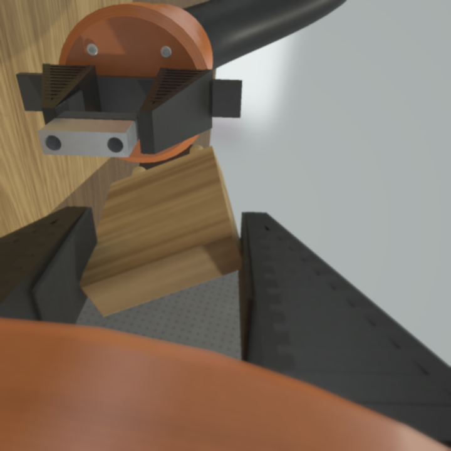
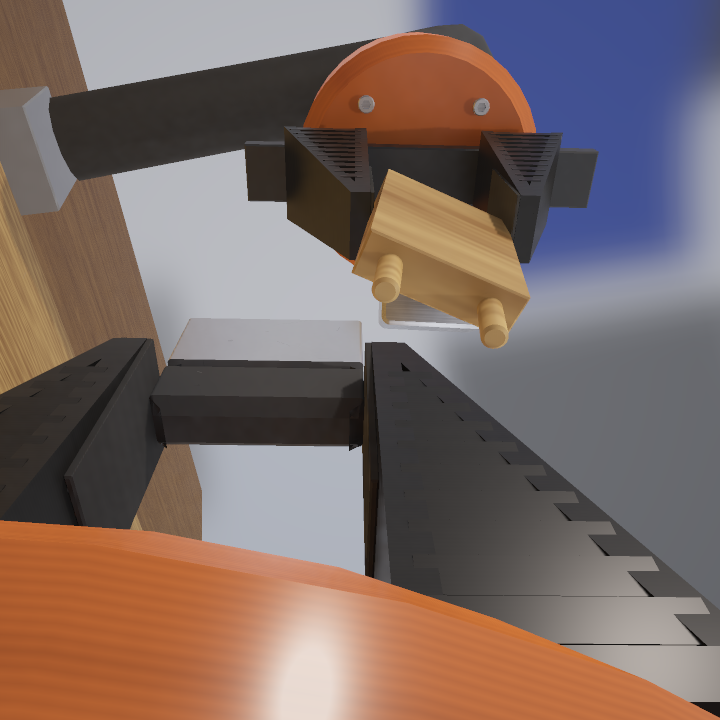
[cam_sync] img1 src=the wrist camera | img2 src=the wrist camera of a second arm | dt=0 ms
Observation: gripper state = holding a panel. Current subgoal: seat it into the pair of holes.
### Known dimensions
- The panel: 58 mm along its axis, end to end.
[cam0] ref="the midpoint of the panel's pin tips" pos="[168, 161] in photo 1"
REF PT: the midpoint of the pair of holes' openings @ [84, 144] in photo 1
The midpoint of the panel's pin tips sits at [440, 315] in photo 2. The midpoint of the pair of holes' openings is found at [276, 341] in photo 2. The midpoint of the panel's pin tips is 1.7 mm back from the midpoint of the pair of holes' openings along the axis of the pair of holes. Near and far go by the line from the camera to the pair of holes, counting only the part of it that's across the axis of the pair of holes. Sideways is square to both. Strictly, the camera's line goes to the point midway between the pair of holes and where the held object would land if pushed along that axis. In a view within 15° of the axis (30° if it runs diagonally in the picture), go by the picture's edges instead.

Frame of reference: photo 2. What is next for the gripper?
Tilt the panel's tail end 7.0 degrees left, pivoting on its tip. Twist it 20.9 degrees clockwise, as seen from its tail end. Move the panel 27 mm left and 3 mm to the far side. Then guide it straight in.

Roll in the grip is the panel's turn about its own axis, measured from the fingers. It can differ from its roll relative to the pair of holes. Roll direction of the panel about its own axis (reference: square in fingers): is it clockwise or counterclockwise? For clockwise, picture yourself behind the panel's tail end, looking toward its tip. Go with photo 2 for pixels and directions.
Counterclockwise

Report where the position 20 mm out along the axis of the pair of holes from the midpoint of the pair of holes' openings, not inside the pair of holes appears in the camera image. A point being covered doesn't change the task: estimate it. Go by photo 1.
[60, 169]

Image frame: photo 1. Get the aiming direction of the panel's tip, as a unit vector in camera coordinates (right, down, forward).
[-0.11, -0.53, 0.84]

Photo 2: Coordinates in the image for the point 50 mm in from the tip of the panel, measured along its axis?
[439, 221]

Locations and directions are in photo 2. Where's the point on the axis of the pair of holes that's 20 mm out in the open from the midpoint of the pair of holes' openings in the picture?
[287, 291]

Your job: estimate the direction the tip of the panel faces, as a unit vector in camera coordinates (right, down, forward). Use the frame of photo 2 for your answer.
[-0.12, 0.50, -0.86]

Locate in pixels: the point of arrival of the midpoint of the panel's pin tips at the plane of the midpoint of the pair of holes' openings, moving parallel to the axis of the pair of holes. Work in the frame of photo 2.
[441, 319]

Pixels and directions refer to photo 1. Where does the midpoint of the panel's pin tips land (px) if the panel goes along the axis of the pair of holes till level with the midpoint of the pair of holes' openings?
[168, 159]
